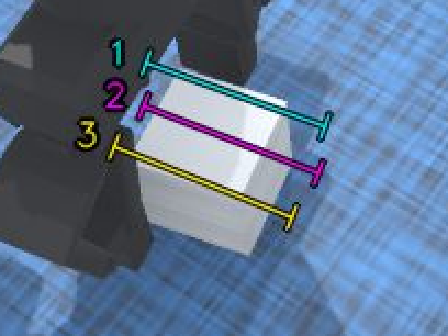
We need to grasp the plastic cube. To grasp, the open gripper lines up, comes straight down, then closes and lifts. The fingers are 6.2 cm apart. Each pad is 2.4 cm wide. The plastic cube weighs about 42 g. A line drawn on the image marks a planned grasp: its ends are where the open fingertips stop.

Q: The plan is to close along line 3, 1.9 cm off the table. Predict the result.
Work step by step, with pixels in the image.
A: Open fingertips: (114, 146) and (291, 217)
Way in: clear.
The fingers overlap it by 1.7 cm from their tips.
Width at the pads: 3.6 cm
Once gripped, the pads press on it head-on.
Weight: about 42 g
Center of mass: (214, 162), 1.0 cm horizontally from the middle of where it's gripped
The pads can hold that.
Answer: It's held firmly, and lifts cleanly.
